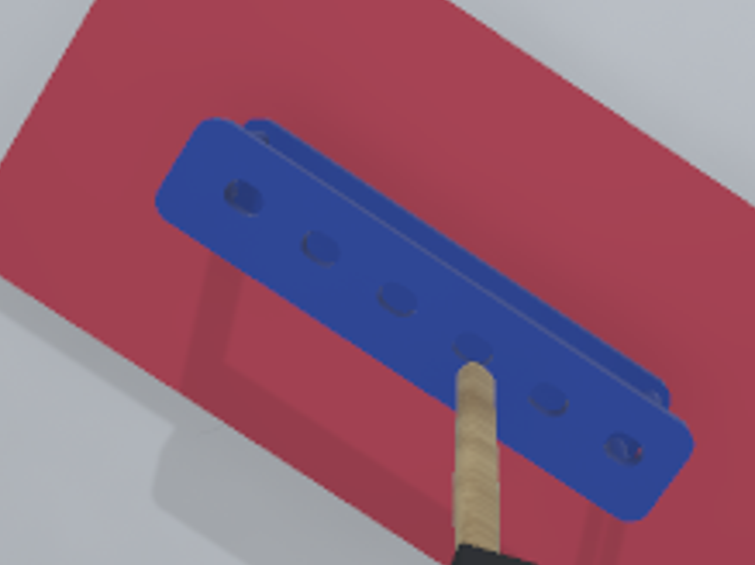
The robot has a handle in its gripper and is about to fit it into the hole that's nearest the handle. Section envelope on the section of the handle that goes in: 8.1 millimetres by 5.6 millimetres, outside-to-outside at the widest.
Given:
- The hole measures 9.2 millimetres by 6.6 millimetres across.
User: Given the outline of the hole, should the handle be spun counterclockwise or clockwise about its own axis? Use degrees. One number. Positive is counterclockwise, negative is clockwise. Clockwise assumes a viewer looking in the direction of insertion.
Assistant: +3

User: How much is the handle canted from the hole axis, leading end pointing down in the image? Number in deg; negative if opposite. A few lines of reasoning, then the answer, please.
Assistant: Leading end at x=475, y=370
50 mm back along its center line: x=476, y=508
If it were straight, that would be at x=459, y=450
The difference has a component of 60.1 px down in the image
At about 5.9 px/mm, that's 60.1 / 5.9 = 10.2 mm
Its tail end leans asin(10.2 / 50) = 12° that way, so its leading end points up in the image
So: -12

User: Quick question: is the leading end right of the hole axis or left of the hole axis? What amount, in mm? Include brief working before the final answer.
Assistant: Leading end at x=475, y=370, hole at x=473, y=350
Gap along the axis ≈ 9.2 mm
Pushed straight in, it lands at x=477, y=360
Its miss has a component of 4.7 px right
Scale that way ≈ 4.52 px/mm
Offset = 4.7 / 4.52 = 1.0 mm
So: right, 1.0 mm

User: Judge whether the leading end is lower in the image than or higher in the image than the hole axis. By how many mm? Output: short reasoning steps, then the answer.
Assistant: Leading end at x=475, y=370, hole at x=473, y=350
Gap along the axis ≈ 9.2 mm
Pushed straight in, it lands at x=477, y=360
Its miss has a component of 10.3 px down in the image
Scale that way ≈ 4.41 px/mm
Offset = 10.3 / 4.41 = 2.3 mm
So: lower, 2.3 mm

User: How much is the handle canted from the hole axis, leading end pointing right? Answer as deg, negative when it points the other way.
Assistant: -3

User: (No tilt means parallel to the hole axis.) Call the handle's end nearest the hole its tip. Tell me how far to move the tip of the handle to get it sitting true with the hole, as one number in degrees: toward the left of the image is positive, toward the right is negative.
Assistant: -3°

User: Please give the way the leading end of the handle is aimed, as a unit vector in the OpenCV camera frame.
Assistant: [0.00, -0.34, 0.94]

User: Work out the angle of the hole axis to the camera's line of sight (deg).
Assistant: 14°

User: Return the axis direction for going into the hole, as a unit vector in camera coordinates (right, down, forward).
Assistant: [0.06, -0.14, 0.99]

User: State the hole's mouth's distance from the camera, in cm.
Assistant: 21.6 cm

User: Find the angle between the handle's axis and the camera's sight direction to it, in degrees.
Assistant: 27°

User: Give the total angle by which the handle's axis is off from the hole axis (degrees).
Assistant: 12°
